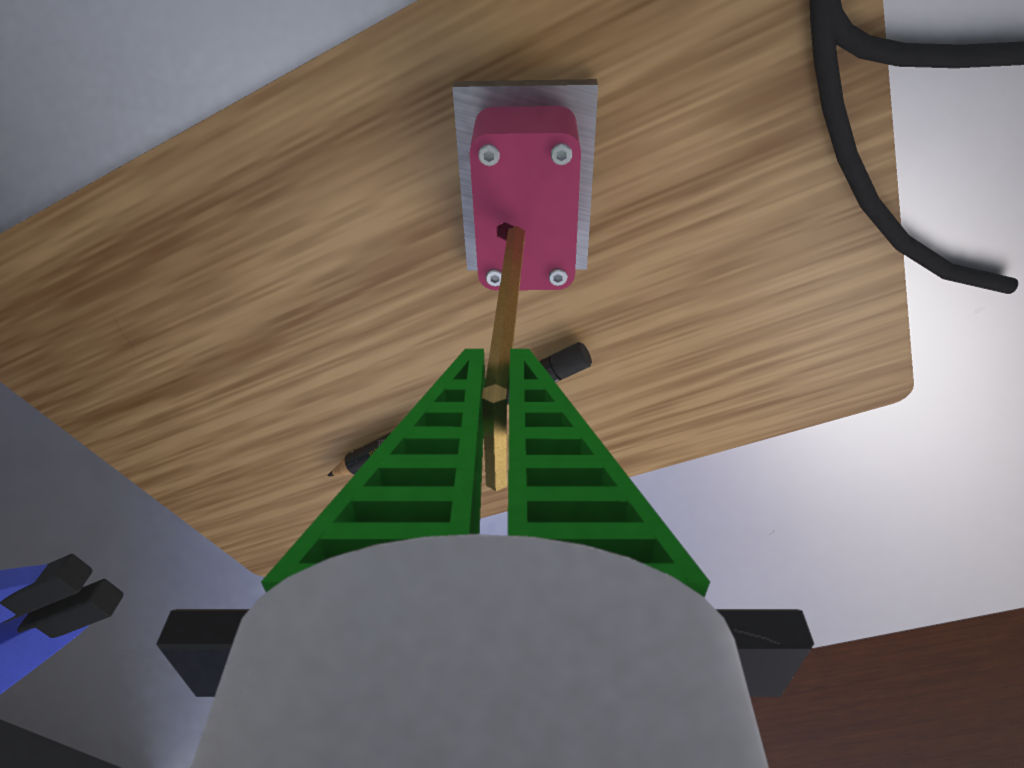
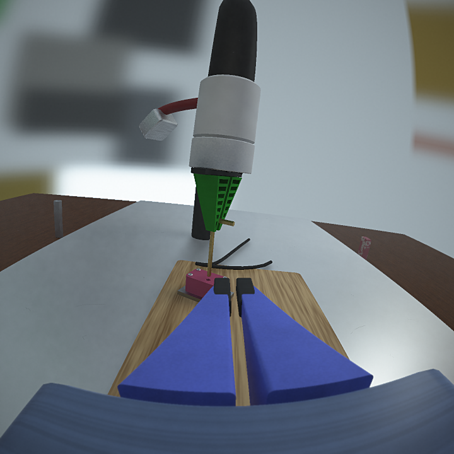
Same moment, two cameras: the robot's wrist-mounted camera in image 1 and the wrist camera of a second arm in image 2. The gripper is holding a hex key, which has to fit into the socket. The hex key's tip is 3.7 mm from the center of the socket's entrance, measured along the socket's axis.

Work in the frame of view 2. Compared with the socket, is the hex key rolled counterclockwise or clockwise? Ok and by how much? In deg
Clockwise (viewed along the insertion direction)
Clockwise, 1°
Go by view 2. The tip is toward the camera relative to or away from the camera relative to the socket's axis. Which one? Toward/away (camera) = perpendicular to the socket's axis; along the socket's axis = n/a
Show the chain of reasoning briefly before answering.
View 2: tip at (208, 275), socket at (208, 279)
View 1: tip at (516, 233), socket at (505, 231)
Let g be the gap along the axis, d the offset away from view 2's camera, and s the offset to the right in view 2
s ≈ 0.5 mm
In view 2 it looks 4.9 mm out along the axis: 0.9 g + 0.44 d = 4.9
In view 1 it looks 3.4 mm across the axis (right is positive): 0.86 d + 0.52 s = 3.4
Solving: g = 3.7 mm, d = 3.7 mm
Final answer: Away
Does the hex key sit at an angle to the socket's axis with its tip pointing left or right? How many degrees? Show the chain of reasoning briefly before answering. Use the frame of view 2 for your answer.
Tip at (208, 275)
50 mm back along its center line: (212, 238)
If it were straight, that would be at (212, 238)
The difference has a component of 0.8 px left
At about 0.84 px/mm, that's 0.8 / 0.84 = 1.0 mm
Its back end leans asin(1.0 / 50) = 1° that way, so its tip points right
Final answer: Right, 1°
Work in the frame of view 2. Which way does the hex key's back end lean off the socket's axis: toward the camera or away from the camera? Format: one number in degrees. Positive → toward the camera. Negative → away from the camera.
3
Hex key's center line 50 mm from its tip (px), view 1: (503, 336)
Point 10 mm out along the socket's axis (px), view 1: (504, 248)
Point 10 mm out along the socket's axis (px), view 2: (208, 272)
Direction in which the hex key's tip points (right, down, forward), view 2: [-0.09, 0.95, 0.30]
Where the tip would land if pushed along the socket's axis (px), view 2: (208, 278)
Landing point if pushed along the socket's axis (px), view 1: (516, 228)
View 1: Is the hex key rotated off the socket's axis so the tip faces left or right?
Right
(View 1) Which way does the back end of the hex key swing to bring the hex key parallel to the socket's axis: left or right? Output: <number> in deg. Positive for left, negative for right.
-3
